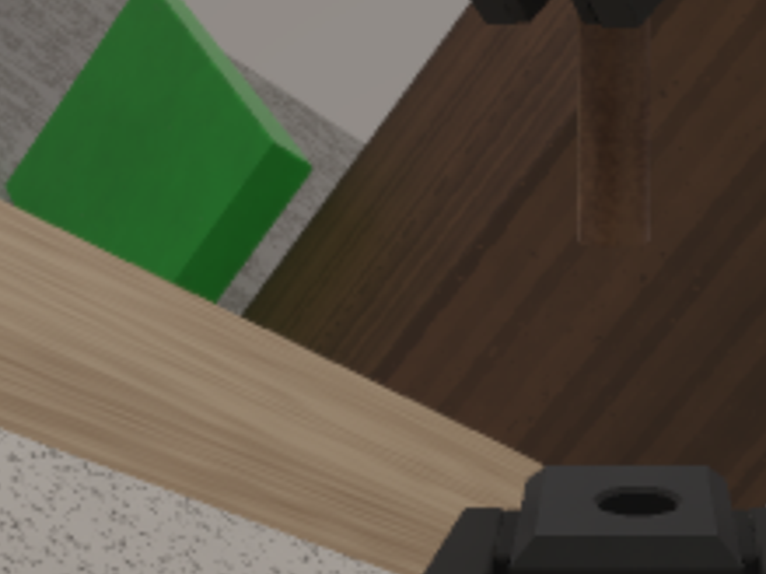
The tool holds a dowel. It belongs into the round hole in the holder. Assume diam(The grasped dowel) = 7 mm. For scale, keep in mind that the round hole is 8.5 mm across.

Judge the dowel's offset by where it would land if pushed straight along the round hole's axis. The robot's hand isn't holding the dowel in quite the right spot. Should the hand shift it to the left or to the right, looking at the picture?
It should shift it to the right.
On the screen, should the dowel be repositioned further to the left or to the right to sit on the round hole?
It should be repositioned further to the right.
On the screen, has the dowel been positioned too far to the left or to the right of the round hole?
It has been positioned too far to the left.
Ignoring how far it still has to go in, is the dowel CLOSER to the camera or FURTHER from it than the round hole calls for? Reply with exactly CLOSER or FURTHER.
CLOSER
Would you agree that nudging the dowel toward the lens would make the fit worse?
Yes
